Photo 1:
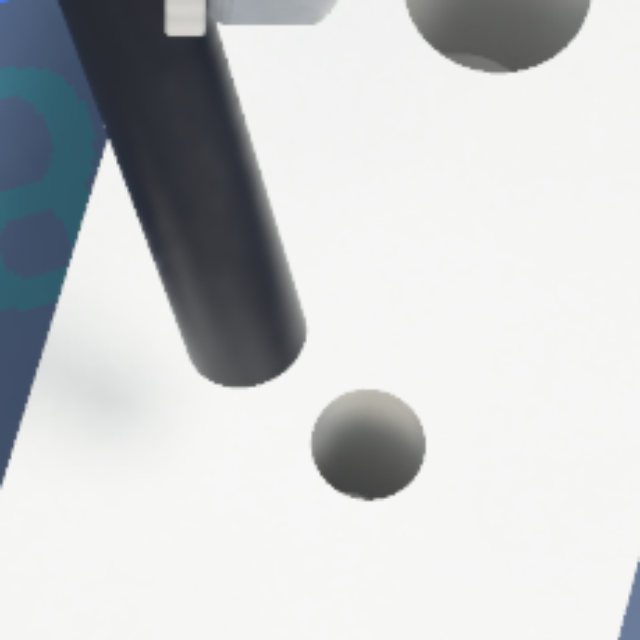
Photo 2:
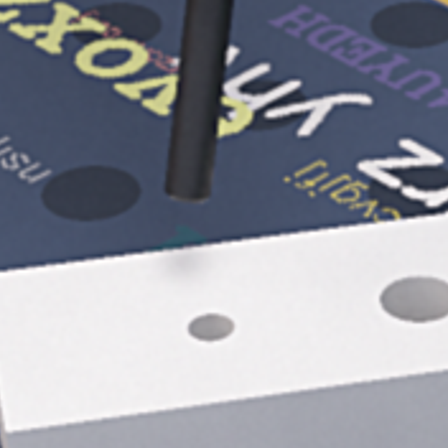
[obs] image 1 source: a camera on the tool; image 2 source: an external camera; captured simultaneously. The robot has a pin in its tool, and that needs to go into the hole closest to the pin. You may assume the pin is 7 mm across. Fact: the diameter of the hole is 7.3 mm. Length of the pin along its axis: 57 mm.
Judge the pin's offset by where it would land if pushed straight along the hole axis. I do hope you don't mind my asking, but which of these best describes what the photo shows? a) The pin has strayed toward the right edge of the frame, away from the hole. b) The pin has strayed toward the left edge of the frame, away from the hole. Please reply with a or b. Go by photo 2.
b
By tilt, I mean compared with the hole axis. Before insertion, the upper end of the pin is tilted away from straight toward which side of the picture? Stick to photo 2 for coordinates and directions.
Right
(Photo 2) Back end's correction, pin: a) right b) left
b
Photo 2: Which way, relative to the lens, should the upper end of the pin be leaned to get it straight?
Toward the lens
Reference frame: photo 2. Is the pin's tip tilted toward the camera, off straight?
Yes.
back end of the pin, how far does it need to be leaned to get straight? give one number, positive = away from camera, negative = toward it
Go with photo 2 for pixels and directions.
-18°
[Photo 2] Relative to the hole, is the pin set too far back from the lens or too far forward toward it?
Too far back from the lens, 8 mm.
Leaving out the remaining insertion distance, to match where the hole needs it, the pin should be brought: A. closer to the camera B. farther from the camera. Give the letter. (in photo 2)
A
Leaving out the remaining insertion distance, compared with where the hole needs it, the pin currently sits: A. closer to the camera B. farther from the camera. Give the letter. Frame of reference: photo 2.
B
